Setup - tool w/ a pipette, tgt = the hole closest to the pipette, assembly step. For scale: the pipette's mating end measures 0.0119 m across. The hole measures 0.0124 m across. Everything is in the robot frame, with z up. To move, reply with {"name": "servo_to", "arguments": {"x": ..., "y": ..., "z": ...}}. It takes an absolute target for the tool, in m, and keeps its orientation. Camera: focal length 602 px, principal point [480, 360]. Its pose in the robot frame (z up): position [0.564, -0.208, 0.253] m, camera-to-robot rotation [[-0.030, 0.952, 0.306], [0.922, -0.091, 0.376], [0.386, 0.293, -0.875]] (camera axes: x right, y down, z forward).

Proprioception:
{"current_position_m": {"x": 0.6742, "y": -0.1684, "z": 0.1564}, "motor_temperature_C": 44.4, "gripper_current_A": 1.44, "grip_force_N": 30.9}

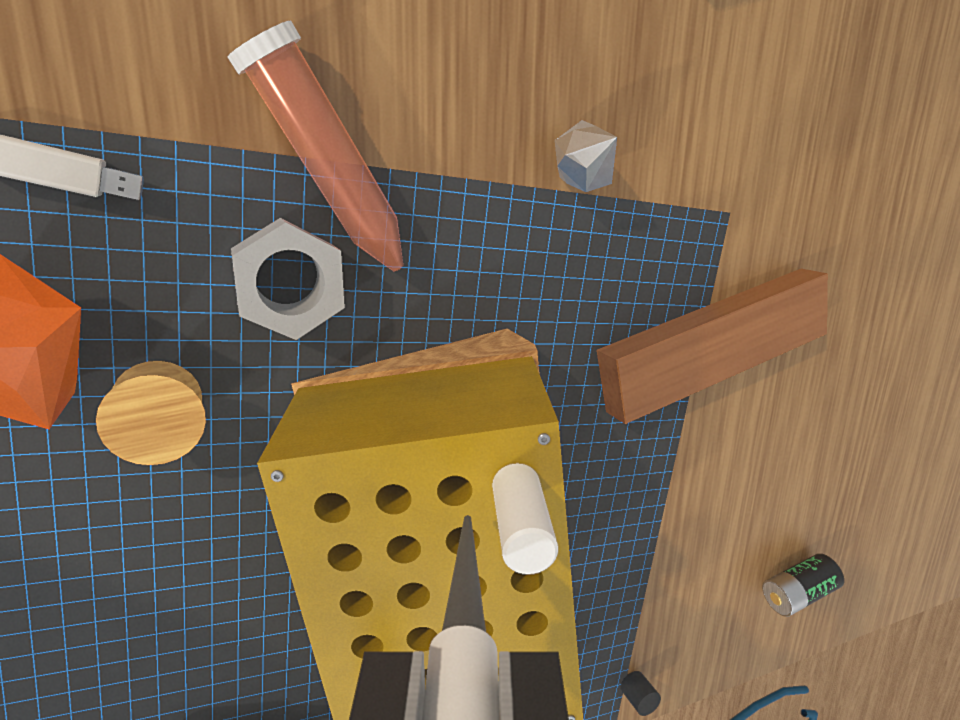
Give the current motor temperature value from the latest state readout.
44.4 C

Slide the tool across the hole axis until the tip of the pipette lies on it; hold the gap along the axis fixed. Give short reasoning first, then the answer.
Now at {"x": 0.6742, "y": -0.1684, "z": 0.1564}
Move by {"x": -0.0002, "y": -0.0036, "z": -0.0012}
x: 0.6742 - 0.0002 = 0.6740
y: -0.1684 - 0.0036 = -0.1720
z: 0.1564 - 0.0012 = 0.1552
Answer: {"name": "servo_to", "arguments": {"x": 0.6740, "y": -0.1720, "z": 0.1552}}
